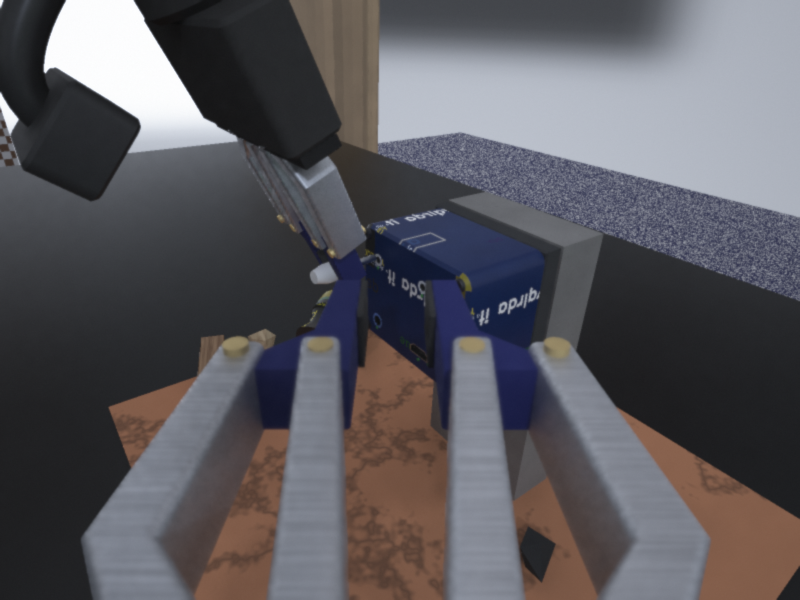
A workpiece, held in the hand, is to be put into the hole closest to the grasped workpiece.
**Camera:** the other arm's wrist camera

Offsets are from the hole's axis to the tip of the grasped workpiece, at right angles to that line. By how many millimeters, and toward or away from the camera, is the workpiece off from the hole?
2.0 mm toward the camera.

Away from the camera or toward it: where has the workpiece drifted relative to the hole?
Toward it

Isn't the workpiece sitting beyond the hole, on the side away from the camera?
No

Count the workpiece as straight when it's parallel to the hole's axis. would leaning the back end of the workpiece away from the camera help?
yes

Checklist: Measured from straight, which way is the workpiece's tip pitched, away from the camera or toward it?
The tip is pitched 5.0° away from the camera.

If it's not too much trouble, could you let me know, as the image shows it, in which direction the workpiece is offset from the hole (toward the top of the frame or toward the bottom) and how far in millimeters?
Toward the top of the frame, 1.9 mm

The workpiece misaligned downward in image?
No

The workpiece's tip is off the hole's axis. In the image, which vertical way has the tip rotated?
Up

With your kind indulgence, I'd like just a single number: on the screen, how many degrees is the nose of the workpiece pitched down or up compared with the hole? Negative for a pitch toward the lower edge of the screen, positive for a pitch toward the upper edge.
+2.6°

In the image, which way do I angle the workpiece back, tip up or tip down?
Tip down
